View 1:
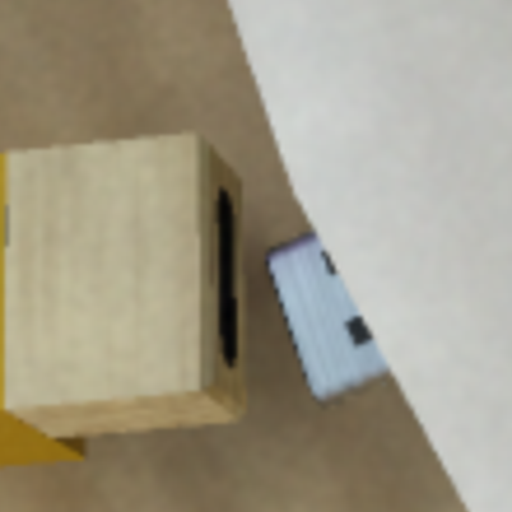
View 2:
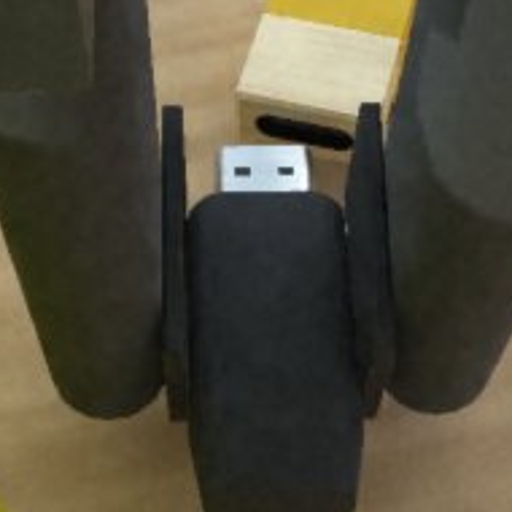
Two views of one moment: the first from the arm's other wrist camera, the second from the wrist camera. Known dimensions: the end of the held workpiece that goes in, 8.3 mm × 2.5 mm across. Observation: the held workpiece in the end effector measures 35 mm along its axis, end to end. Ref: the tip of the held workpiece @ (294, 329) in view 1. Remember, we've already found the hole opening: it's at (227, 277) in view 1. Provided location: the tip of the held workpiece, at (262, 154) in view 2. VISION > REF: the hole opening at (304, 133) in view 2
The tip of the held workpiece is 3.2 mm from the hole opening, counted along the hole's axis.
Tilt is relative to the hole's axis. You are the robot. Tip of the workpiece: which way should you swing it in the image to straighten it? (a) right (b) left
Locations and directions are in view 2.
a

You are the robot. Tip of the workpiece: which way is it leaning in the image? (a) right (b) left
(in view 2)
b

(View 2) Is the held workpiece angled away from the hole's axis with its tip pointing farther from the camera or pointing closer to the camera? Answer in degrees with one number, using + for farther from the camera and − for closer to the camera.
+11.3

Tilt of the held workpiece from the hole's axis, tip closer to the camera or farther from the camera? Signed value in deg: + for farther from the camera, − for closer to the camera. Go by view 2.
+11.3

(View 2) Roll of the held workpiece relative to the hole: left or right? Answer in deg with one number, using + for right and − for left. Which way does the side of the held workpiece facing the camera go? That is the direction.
0.0

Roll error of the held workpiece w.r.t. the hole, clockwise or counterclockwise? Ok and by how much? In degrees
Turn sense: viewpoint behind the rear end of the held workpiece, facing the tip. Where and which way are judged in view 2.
0.0 degrees

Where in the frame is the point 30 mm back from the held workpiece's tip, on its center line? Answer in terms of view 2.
(276, 444)

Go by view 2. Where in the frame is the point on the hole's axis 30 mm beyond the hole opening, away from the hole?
(208, 433)

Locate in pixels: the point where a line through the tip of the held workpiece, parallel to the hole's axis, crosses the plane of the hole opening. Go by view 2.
(272, 126)

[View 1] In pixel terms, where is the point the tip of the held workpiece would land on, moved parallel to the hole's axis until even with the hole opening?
(228, 335)
